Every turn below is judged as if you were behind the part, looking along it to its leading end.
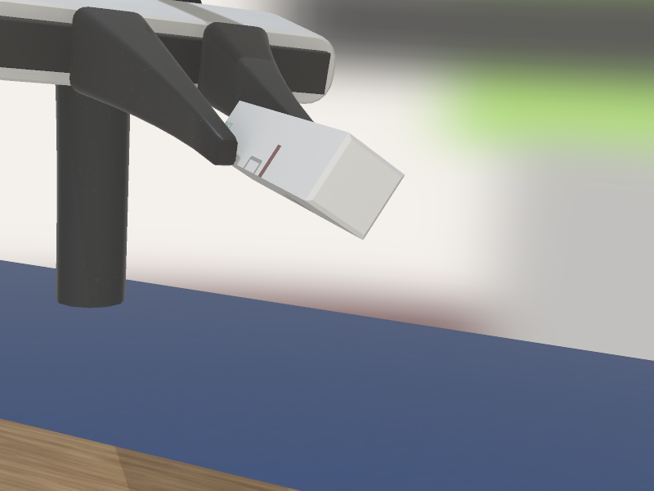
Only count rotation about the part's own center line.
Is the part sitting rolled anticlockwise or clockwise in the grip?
Anticlockwise

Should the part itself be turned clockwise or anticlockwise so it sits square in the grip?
Clockwise
